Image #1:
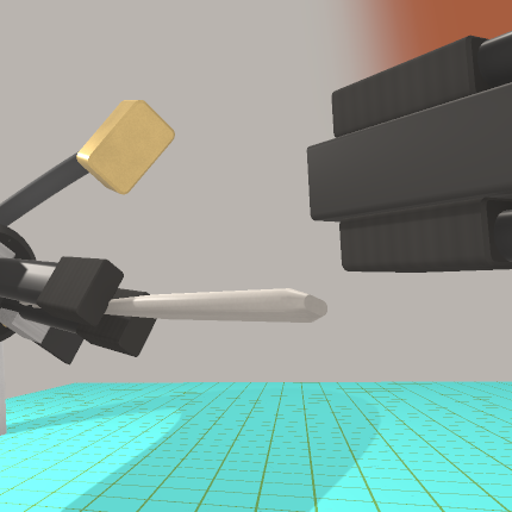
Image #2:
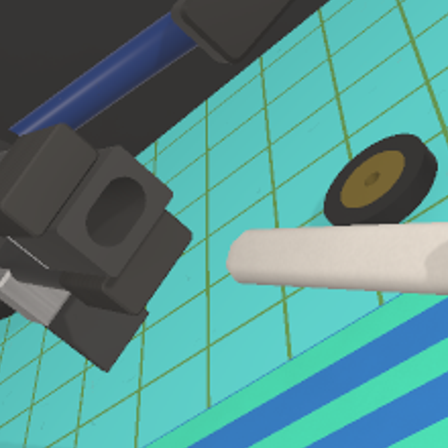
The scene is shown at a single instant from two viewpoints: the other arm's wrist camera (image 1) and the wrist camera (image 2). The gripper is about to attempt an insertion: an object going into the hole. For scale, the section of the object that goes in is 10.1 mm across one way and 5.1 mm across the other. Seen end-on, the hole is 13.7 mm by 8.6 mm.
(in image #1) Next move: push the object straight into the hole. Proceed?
No. Swing the object's rear end 3° away from the viewer, pivoting on its leading end. Roll it 20° clockwise, as seen from its rear end. Move the object 22.5 mm toward the top of the picture and 9.9 mm away from the viewer. Then slide it straight in.
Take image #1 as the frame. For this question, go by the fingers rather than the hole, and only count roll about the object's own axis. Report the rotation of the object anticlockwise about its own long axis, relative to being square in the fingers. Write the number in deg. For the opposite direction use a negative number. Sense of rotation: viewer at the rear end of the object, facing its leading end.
-12
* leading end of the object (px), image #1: (315, 305)
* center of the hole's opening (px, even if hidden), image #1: (348, 185)
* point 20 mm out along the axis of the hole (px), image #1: (275, 201)
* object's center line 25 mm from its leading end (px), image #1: (228, 306)
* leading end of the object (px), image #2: (235, 256)
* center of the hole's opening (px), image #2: (116, 211)
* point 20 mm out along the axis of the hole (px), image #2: (163, 209)
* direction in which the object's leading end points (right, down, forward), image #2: [-0.36, -0.09, 0.93]
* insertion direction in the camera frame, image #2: [-0.31, -0.11, 0.94]
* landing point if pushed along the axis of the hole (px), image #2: (229, 256)
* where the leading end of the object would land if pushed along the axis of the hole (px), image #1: (325, 305)
